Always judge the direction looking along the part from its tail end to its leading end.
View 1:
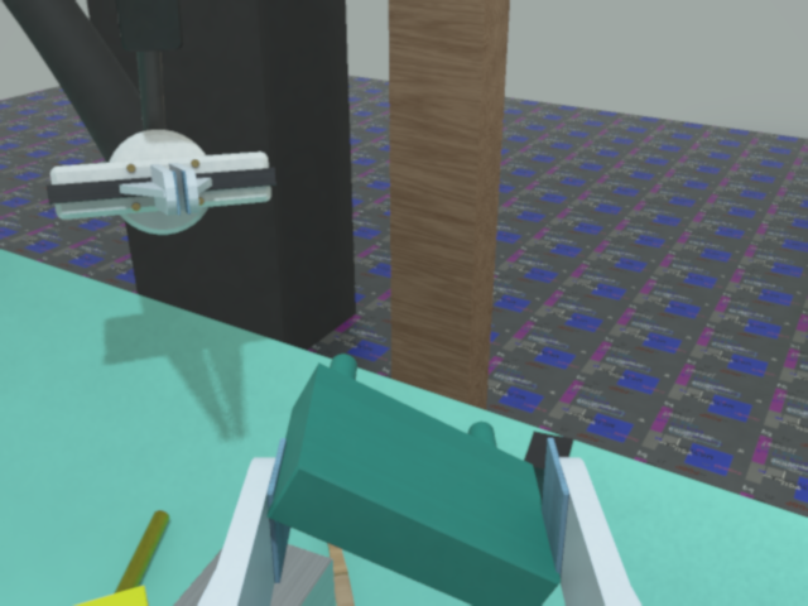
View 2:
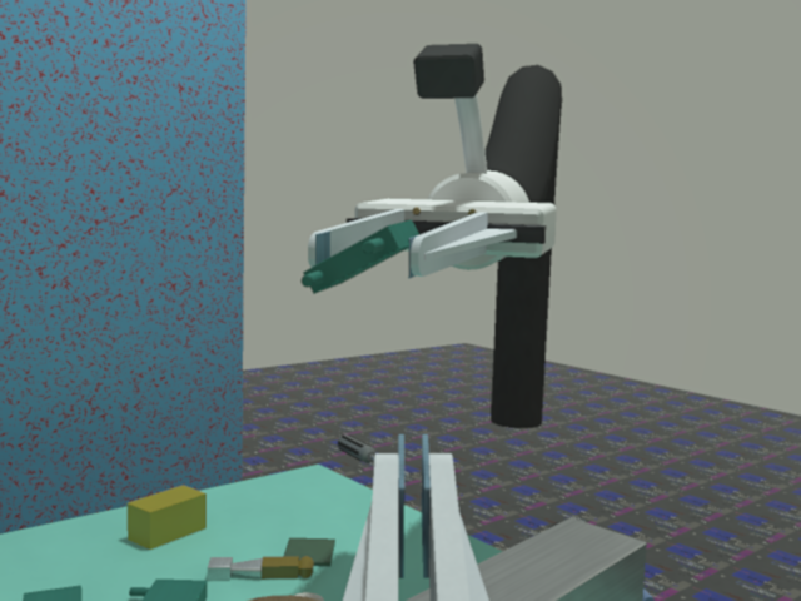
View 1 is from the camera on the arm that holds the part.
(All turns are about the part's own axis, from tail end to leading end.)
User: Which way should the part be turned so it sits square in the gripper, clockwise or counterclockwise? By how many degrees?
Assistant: Counterclockwise, 29°
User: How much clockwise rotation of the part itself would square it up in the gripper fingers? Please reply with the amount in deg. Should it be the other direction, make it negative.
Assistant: -29
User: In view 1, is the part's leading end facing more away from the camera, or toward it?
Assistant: Away
